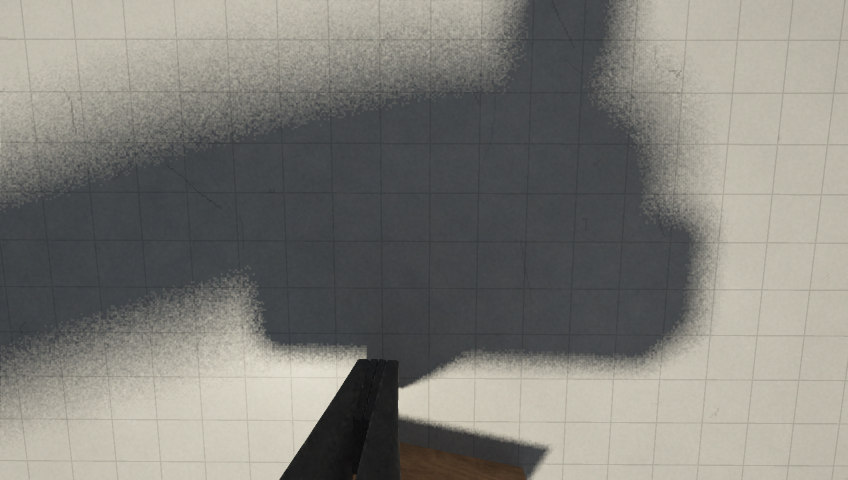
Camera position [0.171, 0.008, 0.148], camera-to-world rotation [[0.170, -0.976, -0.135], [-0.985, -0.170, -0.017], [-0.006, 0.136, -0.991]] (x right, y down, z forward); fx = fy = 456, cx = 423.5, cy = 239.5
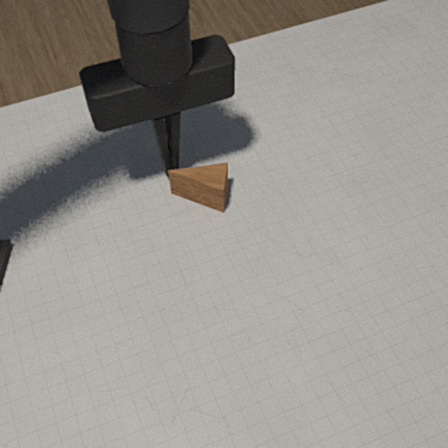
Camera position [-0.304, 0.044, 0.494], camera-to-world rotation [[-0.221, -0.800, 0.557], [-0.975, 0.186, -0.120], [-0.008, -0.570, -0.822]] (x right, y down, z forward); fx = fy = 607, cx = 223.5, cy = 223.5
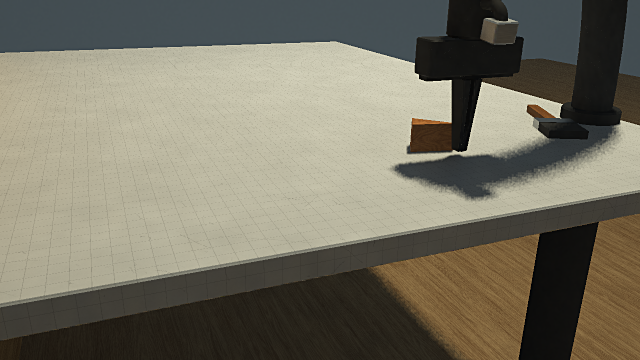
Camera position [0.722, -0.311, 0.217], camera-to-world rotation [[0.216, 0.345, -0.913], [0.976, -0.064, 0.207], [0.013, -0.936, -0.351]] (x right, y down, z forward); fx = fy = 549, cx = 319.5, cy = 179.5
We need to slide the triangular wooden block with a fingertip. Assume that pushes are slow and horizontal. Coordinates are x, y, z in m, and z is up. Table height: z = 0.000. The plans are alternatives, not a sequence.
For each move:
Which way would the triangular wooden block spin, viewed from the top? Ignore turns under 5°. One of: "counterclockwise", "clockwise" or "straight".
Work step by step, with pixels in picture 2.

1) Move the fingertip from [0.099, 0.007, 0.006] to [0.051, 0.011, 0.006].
Center of mass: [207, 186]
Path: [176, 174] to [181, 211]
Looking along the push, its line passes 0.029 m right of the center of mass.
Pushing on the right turns it counterclockwise.
Answer: counterclockwise

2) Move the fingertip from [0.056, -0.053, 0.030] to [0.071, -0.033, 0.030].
Center of mass: [207, 186]
Path: [243, 181] to [220, 172]
Looking along the push, its line passes 0.012 m right of the center of mass.
Pushing on the right turns it counterclockwise.
Answer: counterclockwise

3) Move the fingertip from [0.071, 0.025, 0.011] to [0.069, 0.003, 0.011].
Center of mass: [207, 186]
Path: [163, 195] to [185, 193]
The line of the push goes through the center of mass.
The fingertip meets that side 58° from head-on, so it slides along it, and the force ends up left of the center of mass.
That turns it clockwise.
Answer: clockwise

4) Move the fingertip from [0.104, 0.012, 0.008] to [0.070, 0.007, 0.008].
Center of mass: [207, 186]
Path: [170, 170] to [181, 195]
Looking along the push, its line passes 0.026 m right of the center of mass.
Pushing on the right turns it counterclockwise.
Answer: counterclockwise
